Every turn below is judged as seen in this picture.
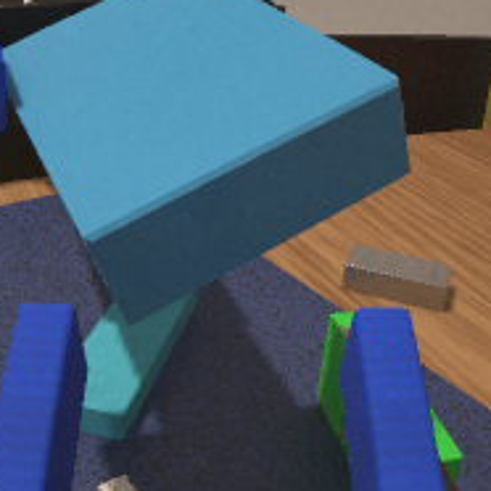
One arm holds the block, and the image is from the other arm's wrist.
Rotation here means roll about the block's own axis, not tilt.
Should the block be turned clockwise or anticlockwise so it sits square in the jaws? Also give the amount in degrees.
Clockwise, 23 degrees
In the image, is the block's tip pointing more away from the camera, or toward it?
Toward
